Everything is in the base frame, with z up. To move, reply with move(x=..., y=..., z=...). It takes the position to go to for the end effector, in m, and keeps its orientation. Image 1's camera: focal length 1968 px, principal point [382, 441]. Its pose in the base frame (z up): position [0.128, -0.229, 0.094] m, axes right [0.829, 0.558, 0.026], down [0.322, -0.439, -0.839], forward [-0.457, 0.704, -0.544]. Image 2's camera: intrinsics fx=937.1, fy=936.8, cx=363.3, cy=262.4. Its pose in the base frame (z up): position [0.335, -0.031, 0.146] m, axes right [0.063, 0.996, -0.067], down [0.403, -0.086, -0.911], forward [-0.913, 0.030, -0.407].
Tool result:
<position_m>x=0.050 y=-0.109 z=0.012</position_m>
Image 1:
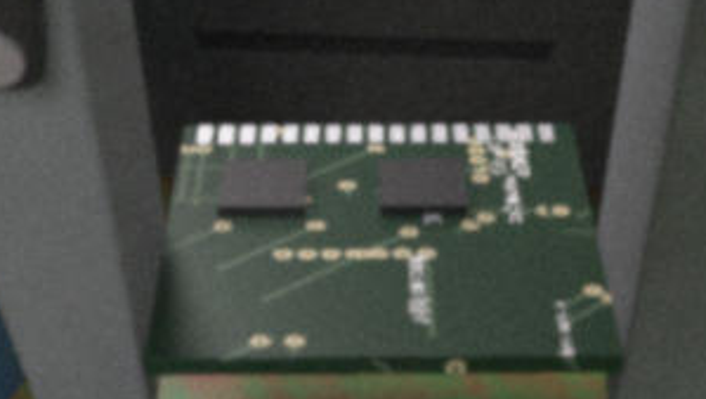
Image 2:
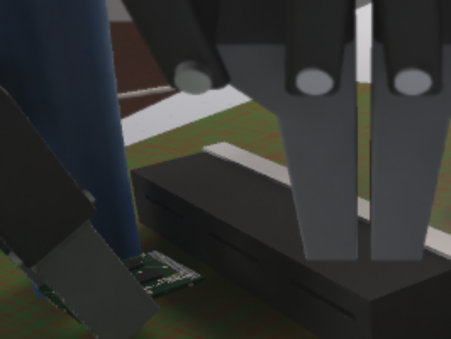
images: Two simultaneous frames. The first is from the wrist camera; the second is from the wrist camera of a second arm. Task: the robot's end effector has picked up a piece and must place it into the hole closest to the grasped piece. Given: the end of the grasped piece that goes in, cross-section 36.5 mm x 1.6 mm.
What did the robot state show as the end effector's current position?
x=0.050 y=-0.109 z=0.012
